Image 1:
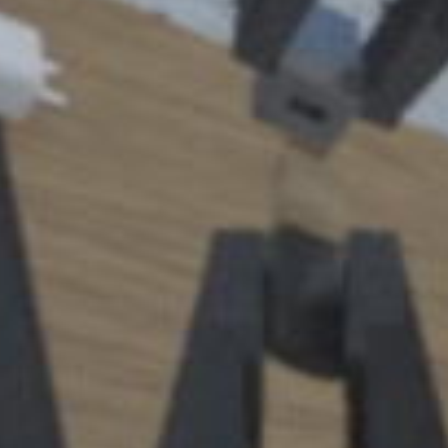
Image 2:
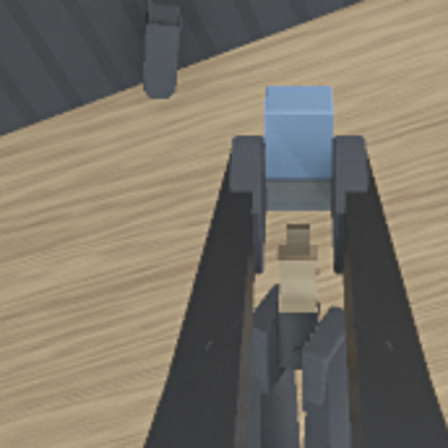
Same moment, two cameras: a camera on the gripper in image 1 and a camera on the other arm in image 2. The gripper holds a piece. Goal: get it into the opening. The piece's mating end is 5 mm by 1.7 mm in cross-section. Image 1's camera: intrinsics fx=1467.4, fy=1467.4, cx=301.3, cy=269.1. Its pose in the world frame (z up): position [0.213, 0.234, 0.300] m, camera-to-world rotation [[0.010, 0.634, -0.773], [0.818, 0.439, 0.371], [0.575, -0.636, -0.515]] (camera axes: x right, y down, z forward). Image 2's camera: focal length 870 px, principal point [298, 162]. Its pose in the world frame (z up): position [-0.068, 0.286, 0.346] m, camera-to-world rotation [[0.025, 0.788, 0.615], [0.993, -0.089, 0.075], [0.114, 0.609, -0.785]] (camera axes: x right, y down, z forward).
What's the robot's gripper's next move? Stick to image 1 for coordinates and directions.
It's lined up and straight, so slide it straight in.
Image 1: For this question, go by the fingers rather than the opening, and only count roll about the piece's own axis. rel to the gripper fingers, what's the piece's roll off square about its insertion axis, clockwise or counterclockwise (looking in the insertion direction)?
clockwise
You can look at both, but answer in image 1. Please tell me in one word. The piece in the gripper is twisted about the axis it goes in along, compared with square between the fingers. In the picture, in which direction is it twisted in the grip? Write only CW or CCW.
CW
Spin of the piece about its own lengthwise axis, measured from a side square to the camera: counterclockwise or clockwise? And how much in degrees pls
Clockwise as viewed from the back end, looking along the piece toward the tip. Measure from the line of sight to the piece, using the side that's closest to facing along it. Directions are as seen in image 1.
Hard to tell from this view: probably between 41° clockwise and 8° clockwise. I'd look again from closer, or from another side.
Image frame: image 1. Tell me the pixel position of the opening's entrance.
[306, 111]
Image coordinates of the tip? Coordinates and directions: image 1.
[306, 141]
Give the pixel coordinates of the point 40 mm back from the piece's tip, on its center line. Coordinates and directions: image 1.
[305, 342]
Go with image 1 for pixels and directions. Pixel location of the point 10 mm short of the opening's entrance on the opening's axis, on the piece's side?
[306, 152]
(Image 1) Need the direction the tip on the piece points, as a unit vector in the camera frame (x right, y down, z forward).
[0.01, -0.62, 0.79]
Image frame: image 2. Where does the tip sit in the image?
[297, 227]
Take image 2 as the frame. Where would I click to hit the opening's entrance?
[298, 197]
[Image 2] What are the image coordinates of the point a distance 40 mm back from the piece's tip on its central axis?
[298, 354]
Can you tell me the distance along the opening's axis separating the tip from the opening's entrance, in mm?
7.8 mm
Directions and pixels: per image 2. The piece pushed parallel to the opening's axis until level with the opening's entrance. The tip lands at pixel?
[297, 198]
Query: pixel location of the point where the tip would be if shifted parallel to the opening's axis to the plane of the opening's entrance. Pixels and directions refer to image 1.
[306, 110]
